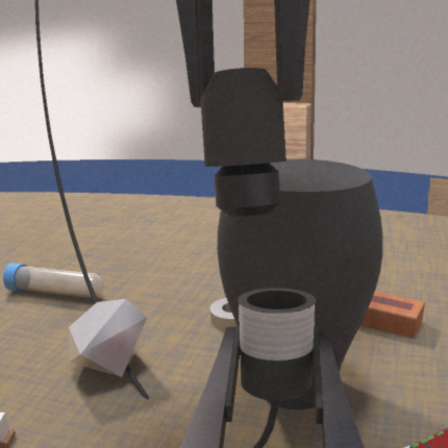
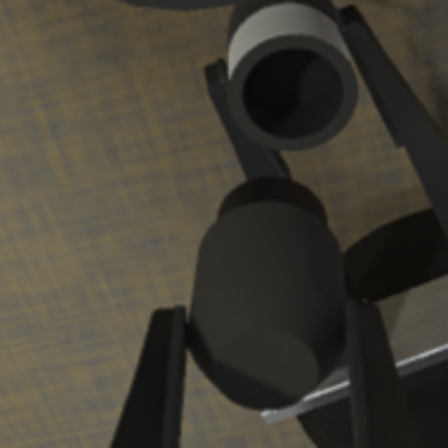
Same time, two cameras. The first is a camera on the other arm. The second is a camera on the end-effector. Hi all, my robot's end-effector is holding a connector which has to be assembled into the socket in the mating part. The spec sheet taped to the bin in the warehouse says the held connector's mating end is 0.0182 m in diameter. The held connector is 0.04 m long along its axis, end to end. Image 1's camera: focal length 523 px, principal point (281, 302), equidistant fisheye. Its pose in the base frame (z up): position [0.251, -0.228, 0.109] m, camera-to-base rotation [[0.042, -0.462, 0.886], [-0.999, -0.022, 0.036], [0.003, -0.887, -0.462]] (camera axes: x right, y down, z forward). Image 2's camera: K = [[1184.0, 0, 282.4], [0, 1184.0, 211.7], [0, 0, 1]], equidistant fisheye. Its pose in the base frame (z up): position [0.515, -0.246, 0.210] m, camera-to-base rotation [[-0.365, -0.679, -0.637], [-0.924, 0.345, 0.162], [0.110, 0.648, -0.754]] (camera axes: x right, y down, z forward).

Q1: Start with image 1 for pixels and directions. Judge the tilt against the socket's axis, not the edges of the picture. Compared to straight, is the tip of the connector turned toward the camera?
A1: Yes

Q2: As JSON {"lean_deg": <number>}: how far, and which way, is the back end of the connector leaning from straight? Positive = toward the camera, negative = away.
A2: {"lean_deg": -2}

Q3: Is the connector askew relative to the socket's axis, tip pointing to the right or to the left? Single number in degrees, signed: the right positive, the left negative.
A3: 4

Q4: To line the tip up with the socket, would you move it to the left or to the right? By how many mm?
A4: right, 8.2 mm

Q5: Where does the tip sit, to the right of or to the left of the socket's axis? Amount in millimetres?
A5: left, 8.2 mm

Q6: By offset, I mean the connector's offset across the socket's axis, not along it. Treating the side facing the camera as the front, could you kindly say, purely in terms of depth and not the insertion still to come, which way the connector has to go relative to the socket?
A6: Toward the back
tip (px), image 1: (248, 213)
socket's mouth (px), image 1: (276, 299)
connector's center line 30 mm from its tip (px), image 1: (242, 106)
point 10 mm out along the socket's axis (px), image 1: (277, 267)
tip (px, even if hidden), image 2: (272, 215)
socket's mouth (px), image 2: (293, 94)
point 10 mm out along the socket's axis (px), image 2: (296, 119)
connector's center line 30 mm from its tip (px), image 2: (266, 327)
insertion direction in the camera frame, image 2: [-0.05, -0.53, 0.84]
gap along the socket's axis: 27.4 mm
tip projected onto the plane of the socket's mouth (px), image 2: (265, 135)
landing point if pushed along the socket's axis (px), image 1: (249, 305)

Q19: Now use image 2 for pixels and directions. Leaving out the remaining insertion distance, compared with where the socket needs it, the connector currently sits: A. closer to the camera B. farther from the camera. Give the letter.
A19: B

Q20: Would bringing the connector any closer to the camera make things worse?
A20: No
